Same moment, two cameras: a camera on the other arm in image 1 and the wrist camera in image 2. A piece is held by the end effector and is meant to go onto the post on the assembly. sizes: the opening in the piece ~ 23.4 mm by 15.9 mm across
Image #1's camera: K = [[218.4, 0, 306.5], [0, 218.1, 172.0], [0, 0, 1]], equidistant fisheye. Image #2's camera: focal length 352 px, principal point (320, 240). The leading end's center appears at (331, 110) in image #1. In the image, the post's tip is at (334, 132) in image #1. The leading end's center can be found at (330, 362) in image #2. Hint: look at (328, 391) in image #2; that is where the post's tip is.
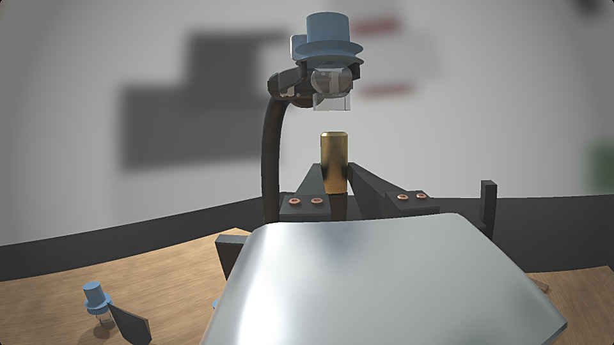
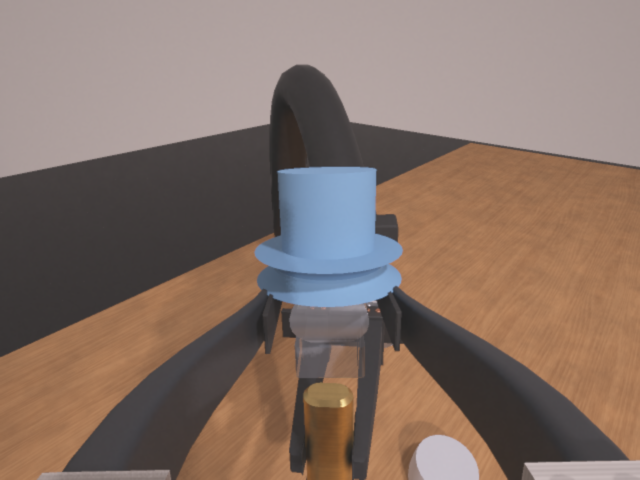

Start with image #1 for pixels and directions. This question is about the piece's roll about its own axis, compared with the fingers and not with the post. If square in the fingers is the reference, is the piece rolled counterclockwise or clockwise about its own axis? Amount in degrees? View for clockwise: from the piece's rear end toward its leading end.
Clockwise, 2°
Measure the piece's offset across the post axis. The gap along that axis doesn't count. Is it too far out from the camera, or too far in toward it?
Too far out from the camera, 4 mm.
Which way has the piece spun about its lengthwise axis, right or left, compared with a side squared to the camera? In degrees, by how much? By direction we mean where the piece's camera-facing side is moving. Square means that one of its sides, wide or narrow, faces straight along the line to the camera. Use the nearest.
Right, 11°
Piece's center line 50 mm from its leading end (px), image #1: (329, 51)
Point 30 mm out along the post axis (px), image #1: (333, 95)
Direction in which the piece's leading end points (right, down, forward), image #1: [0.03, 0.96, 0.29]
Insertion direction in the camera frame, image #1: [0.03, 0.96, 0.29]
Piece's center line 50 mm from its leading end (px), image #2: (328, 249)
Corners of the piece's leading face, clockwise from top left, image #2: (299, 349), (360, 349), (365, 378), (295, 378)
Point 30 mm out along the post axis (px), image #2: (326, 331)
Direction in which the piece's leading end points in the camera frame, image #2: [0.02, 0.96, 0.28]
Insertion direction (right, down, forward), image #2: [0.02, 0.96, 0.28]
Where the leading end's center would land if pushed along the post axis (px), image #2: (330, 397)
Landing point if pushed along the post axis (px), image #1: (331, 131)
